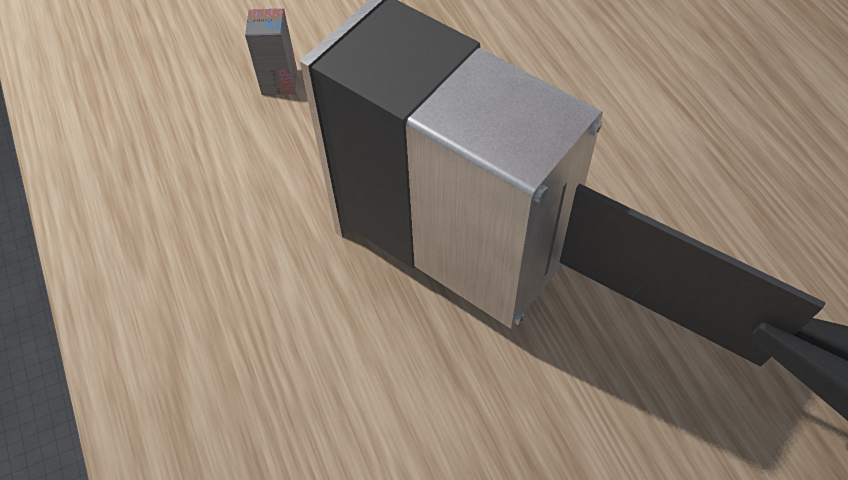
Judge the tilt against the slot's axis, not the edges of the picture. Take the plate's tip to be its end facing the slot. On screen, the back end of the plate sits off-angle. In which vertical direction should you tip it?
Down
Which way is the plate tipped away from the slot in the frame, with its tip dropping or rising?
dropping
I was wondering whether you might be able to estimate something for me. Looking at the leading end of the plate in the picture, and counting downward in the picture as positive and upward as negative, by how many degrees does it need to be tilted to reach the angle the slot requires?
-4°
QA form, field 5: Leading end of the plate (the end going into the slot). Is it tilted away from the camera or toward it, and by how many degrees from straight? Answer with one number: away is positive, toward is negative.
-4°
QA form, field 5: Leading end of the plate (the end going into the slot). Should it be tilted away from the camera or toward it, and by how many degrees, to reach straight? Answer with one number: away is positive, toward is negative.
4°
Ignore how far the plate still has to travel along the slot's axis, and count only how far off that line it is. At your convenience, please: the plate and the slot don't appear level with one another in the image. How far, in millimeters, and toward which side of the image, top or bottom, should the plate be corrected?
Toward the bottom, 5.4 mm
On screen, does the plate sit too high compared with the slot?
Yes
